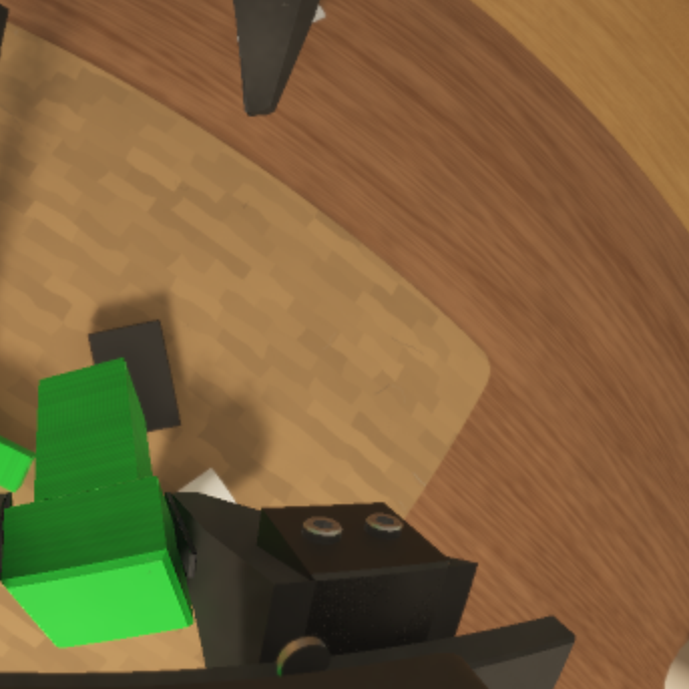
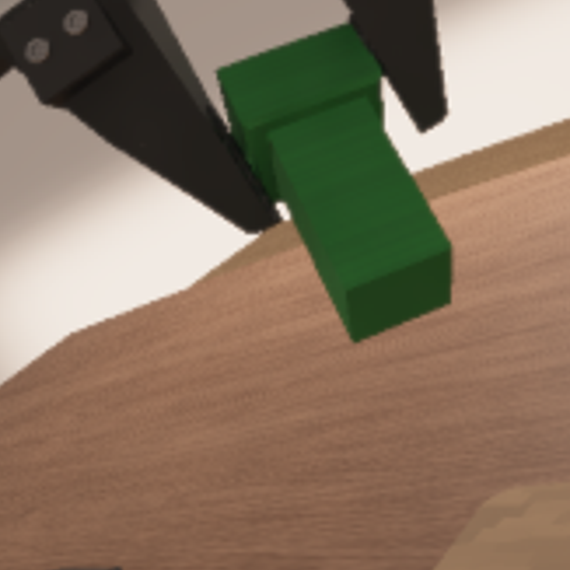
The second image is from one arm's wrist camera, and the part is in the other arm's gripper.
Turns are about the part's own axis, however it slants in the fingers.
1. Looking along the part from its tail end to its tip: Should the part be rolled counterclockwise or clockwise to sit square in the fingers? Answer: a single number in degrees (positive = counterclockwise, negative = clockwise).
-19
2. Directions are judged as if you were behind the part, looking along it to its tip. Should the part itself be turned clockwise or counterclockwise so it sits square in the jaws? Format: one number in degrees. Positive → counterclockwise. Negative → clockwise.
-19
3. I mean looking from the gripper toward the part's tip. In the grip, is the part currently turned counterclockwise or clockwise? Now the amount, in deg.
19° counterclockwise
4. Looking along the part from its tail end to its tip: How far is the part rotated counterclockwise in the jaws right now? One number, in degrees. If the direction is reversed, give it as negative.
19
